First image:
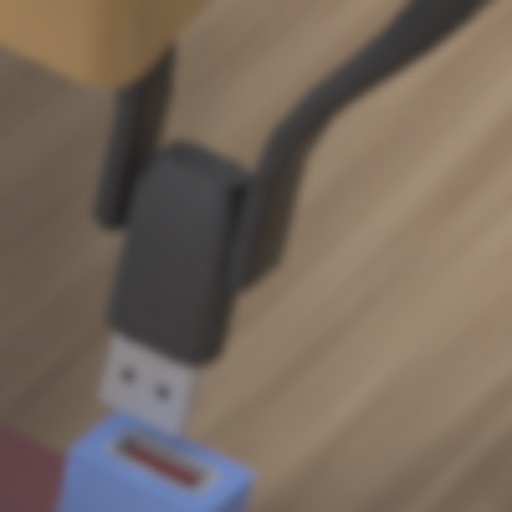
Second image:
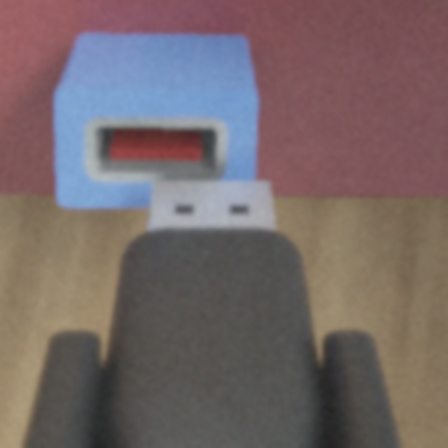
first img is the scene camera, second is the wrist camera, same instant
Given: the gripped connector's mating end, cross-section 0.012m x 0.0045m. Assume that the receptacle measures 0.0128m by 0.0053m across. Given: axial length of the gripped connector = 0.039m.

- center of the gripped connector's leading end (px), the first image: (145, 412)
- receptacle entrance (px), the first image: (162, 461)
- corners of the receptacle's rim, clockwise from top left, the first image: (110, 450), (132, 432), (214, 473), (193, 491)
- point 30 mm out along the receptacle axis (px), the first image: (202, 271)
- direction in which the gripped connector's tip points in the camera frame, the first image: [-0.25, 0.84, 0.48]
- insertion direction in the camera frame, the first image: [-0.22, 0.84, 0.50]
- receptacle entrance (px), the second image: (156, 149)
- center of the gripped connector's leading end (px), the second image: (211, 200)
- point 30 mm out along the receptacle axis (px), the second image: (139, 333)
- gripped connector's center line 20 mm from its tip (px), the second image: (211, 327)
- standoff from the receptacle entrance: 3 mm
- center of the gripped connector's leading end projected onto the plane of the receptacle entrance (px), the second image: (211, 187)
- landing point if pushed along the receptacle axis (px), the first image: (141, 429)
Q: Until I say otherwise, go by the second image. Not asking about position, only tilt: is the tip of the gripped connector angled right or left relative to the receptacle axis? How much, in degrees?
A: right, 1°
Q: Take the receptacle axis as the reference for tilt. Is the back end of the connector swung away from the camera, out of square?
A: Yes
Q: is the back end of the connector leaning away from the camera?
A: yes
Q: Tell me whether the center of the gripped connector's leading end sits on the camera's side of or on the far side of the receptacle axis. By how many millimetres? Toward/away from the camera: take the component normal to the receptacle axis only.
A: far side, 4 mm
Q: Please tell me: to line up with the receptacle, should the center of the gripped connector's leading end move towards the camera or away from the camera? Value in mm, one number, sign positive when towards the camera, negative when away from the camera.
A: 4
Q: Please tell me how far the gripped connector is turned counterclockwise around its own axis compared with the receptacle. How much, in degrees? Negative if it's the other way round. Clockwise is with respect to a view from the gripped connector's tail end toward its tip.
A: 1
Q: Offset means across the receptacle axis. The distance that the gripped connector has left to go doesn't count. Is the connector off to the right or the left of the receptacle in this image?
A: The right
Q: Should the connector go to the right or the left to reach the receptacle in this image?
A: The left
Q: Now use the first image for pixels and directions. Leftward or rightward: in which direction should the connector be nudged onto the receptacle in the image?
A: Rightward
